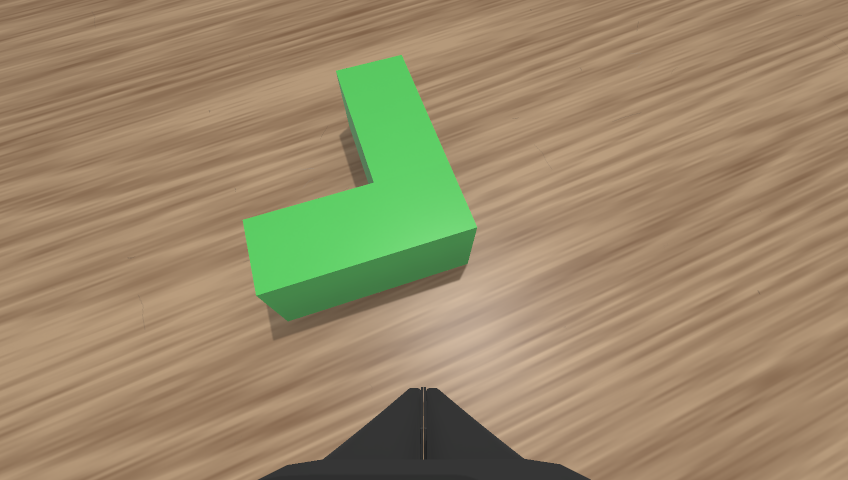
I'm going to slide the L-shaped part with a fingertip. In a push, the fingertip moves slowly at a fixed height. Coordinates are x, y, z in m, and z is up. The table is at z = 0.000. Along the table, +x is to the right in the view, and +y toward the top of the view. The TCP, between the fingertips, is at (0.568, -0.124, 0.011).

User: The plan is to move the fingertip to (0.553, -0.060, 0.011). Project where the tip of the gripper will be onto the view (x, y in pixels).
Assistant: (387, 228)

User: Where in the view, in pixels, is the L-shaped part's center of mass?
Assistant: (377, 196)

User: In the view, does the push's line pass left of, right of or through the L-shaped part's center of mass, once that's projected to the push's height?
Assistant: Through it

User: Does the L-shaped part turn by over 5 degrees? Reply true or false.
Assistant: false
